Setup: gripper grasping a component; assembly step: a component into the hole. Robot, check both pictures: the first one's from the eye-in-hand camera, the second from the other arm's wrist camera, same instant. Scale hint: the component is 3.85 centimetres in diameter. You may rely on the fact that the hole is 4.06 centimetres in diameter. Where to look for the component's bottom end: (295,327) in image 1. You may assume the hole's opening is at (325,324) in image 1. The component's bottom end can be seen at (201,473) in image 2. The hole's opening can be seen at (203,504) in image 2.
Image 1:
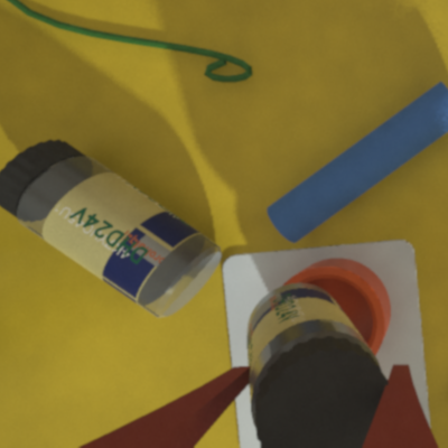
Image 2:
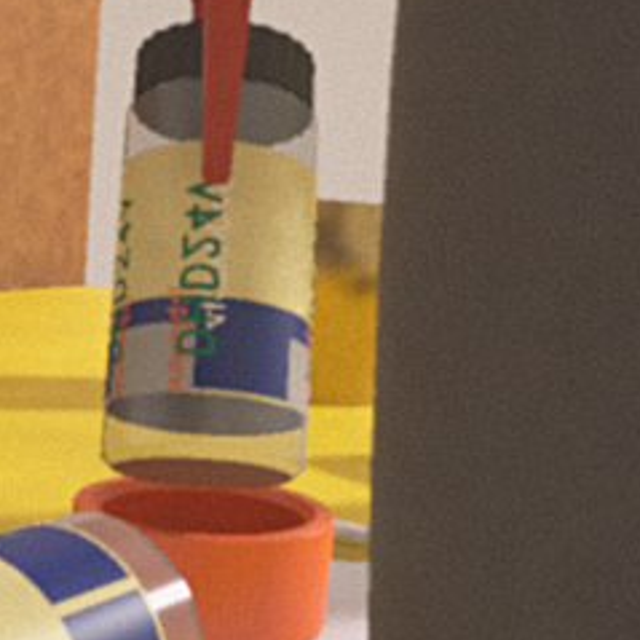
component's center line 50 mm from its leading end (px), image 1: (310,369)
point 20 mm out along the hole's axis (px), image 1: (313,339)
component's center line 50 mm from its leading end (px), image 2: (216,221)
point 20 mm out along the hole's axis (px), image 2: (211,403)
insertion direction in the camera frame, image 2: [-0.06, 0.96, 0.28]
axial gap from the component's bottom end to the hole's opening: 8.5 mm
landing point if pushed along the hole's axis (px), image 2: (198,517)
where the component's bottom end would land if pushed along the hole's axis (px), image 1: (301,321)

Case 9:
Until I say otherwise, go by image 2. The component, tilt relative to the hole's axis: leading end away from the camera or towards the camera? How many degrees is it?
towards, 22 degrees

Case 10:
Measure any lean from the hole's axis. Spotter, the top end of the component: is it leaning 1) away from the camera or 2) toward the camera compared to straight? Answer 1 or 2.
1

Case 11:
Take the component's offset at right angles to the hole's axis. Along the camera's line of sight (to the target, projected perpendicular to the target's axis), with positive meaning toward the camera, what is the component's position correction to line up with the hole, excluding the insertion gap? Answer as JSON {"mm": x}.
{"mm": -10.8}

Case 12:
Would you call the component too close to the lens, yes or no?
Yes

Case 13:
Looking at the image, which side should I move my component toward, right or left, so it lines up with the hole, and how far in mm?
Right, 0.8 mm

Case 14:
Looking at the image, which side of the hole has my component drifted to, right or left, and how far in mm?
Left, 0.8 mm

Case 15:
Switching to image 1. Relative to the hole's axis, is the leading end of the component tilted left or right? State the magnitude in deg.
left, 22 degrees

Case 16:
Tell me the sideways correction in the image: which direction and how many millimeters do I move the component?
Right, 10.8 mm

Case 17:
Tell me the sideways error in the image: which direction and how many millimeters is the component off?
Left, 10.8 mm
